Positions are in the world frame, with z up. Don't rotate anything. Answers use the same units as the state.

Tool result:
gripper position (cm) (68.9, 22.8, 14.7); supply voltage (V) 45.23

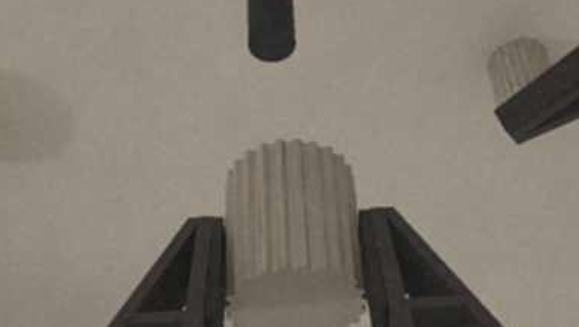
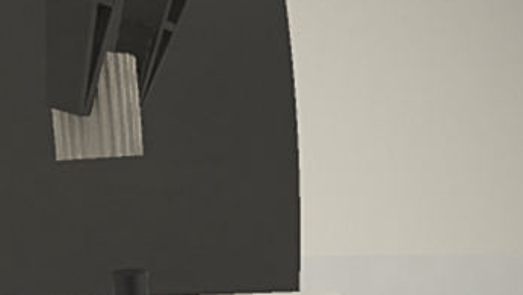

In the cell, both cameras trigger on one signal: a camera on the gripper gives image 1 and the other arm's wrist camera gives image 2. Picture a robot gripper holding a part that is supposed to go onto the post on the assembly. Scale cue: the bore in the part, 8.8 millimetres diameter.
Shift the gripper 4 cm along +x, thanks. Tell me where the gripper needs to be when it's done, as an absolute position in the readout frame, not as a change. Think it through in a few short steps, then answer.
Now at (68.9, 22.8, 14.7)
Move by (4.0, 0.0, 0.0)
x: 68.9 + 4.0 = 72.9
y: 22.8 + 0.0 = 22.8
z: 14.7 + 0.0 = 14.7
=> (72.9, 22.8, 14.7)
